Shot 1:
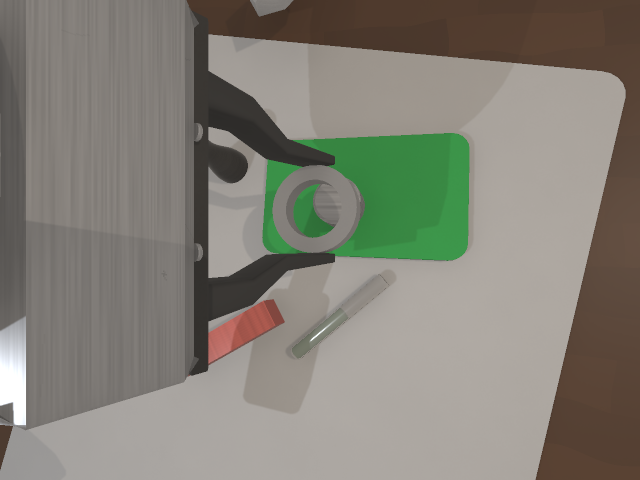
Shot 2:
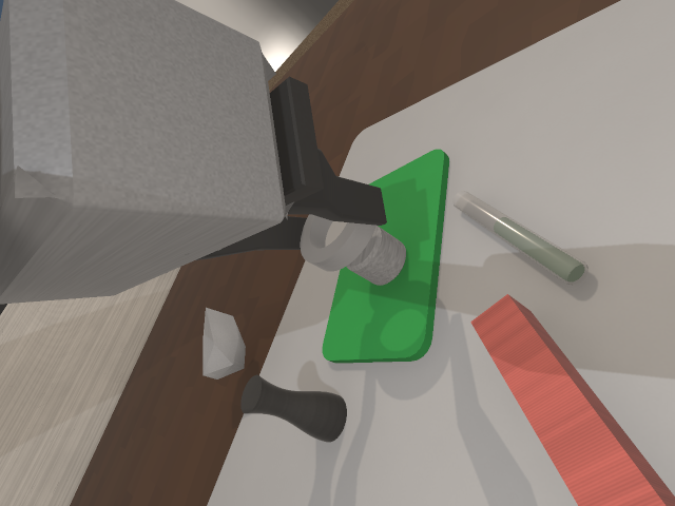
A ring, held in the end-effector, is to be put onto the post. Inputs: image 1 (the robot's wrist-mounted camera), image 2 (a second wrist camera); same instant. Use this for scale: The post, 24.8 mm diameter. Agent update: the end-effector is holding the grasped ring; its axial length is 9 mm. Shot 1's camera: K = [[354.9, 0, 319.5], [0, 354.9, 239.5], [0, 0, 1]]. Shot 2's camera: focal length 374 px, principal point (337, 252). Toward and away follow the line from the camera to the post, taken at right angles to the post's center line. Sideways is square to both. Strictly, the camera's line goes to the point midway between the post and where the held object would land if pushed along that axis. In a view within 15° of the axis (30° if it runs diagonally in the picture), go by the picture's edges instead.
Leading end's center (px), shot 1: (319, 211)
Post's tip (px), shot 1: (335, 199)
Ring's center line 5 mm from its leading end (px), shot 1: (315, 209)
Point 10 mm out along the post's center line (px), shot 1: (331, 195)
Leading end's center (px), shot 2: (345, 230)
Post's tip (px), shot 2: (359, 245)
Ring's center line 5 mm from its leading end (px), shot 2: (336, 224)
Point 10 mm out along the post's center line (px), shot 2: (344, 235)
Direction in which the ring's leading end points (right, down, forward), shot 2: [0.73, 0.42, 0.55]
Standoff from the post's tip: 16.5 mm
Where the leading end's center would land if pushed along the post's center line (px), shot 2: (372, 247)
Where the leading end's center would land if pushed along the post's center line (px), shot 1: (327, 217)
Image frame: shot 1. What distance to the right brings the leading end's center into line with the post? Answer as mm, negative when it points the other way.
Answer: 4.2
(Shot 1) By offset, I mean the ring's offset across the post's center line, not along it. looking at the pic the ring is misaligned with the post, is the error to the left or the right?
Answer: to the left
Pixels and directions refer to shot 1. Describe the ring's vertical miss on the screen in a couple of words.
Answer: Too far down
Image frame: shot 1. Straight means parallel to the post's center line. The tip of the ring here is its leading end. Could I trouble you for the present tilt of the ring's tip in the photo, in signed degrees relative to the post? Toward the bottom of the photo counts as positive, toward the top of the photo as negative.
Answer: -2°
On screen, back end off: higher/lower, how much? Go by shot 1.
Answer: Lower, 2°
